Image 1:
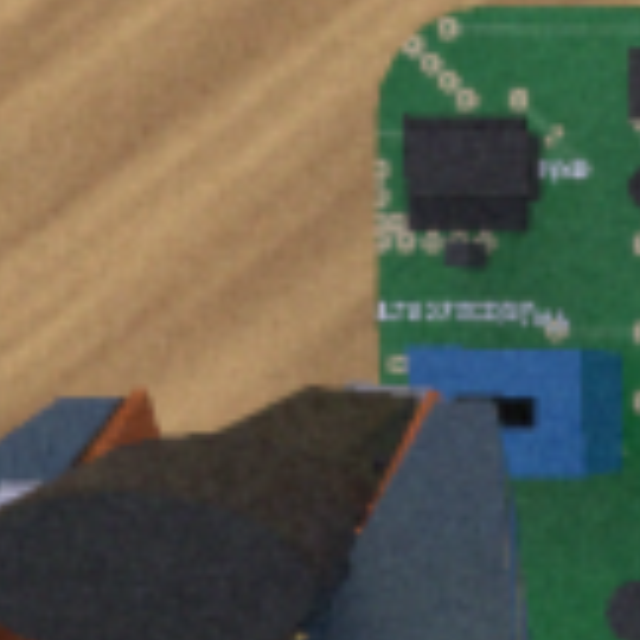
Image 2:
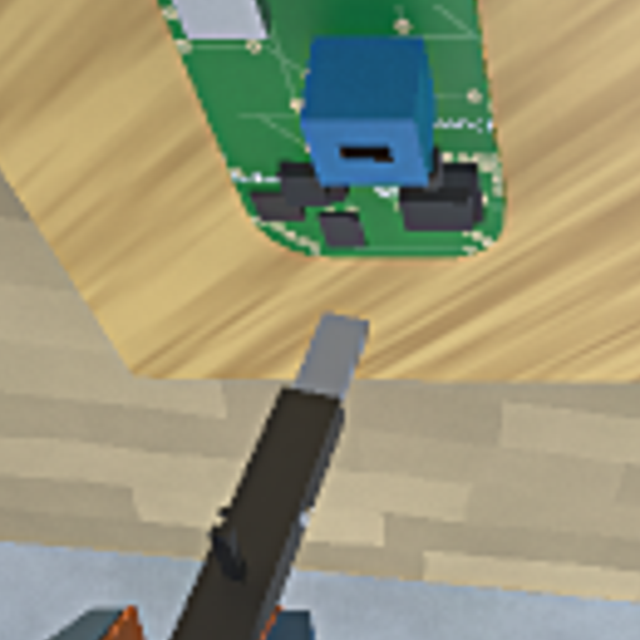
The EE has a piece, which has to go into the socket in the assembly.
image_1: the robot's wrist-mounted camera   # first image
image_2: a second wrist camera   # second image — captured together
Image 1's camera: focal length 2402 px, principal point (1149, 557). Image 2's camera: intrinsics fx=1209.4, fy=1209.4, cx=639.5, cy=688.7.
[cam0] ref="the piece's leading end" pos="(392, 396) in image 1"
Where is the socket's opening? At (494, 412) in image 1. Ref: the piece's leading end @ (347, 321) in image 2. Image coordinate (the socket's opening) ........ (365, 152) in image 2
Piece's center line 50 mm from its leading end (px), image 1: (244, 503)
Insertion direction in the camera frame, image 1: [0.01, -0.07, 1.00]
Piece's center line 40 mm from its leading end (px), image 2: (241, 582)
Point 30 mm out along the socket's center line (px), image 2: (341, 336)
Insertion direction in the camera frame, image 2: [0.02, -0.93, 0.38]
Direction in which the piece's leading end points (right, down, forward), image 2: [0.18, -0.87, 0.47]
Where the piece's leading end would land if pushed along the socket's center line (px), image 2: (368, 161)
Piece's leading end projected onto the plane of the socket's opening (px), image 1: (494, 395)
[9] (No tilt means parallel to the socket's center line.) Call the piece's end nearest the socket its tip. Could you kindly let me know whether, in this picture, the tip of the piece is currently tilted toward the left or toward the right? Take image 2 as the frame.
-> The tip is tilted toward the right.
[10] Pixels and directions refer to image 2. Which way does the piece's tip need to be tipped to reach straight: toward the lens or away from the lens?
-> Toward the lens, by 3°.
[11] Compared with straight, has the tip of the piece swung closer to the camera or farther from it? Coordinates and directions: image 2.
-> farther
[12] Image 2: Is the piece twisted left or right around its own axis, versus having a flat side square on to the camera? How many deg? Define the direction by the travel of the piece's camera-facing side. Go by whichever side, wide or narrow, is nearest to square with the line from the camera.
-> Unclear from this view: somewhere between 28 degrees left and 7 degrees right. I'd look again from closer, or from another side.
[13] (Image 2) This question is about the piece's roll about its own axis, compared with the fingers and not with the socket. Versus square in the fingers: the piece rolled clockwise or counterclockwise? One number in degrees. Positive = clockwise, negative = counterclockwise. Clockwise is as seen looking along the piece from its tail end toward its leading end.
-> 5
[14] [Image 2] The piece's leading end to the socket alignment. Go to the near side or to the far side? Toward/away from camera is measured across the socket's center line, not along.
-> Near side
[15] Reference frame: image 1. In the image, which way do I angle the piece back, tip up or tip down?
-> Tip down
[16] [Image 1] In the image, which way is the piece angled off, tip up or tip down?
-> Tip up
